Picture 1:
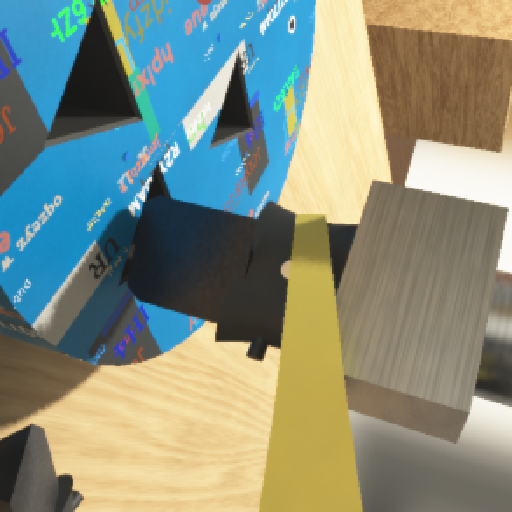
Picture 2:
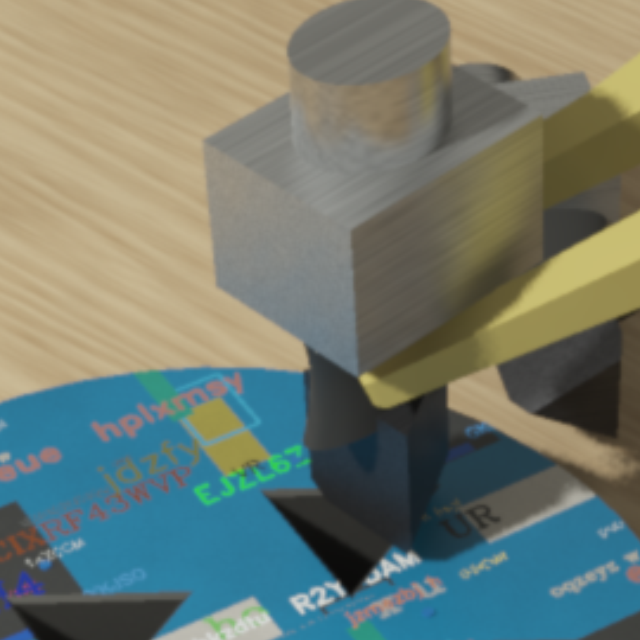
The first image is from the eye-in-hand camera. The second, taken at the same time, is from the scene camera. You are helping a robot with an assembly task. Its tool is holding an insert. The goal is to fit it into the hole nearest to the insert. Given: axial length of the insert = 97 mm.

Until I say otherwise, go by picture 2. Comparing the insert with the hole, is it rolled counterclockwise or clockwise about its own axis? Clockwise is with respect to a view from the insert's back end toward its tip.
Counterclockwise
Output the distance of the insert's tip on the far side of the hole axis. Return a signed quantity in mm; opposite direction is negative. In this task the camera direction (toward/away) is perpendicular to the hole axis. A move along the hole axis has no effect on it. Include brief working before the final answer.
Picture 2: tip at [391, 511], hole at [350, 523]
Picture 1: tip at [147, 241], hole at [156, 229]
Let g be the gap along the axis, d the offset away from picture 2's camera, and s the offset to the right in picture 2
s ≈ 7.2 mm
In picture 2 it looks 1.8 mm out along the axis: 0.72 g + 0.7 d - 0.01 s = 1.8
In picture 1 it looks 3.4 mm across the axis (down is positive): 0.9 d + 0.44 s = 3.4
Solving: g = 2.3 mm, d = 0.3 mm
Answer: 0.3
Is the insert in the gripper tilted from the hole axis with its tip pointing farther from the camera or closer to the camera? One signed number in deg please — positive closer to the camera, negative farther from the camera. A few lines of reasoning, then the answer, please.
Tip at [391, 511]
50 mm back along its center line: [380, 284]
If it were straight, that would be at [385, 289]
The difference has a component of 5.1 px farther from the camera
At about 3.93 px/mm, that's 5.1 / 3.93 = 1.3 mm
Its back end leans asin(1.3 / 50) = 1° that way, so its tip points closer to the camera
Answer: 1
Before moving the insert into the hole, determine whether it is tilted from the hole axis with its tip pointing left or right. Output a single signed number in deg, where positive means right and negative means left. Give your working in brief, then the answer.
Tip at [391, 511]
50 mm back along its center line: [380, 284]
If it were straight, that would be at [385, 289]
The difference has a component of 4.8 px left
At about 6.16 px/mm, that's 4.8 / 6.16 = 0.8 mm
Its back end leans asin(0.8 / 50) = 1° that way, so its tip points right
Answer: 1
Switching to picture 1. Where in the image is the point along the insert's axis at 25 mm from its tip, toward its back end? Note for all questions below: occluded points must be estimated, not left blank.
[240, 266]
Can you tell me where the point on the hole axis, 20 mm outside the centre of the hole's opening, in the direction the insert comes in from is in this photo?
[225, 245]
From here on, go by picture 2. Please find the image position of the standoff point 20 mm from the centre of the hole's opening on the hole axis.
[347, 438]
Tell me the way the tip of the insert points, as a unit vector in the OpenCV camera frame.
[0.01, 0.73, 0.69]
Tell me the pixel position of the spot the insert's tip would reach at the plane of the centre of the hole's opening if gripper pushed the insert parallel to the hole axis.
[391, 521]
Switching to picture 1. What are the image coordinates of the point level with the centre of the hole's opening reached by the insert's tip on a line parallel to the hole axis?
[139, 239]
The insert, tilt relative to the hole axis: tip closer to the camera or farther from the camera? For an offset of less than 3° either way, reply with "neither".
neither
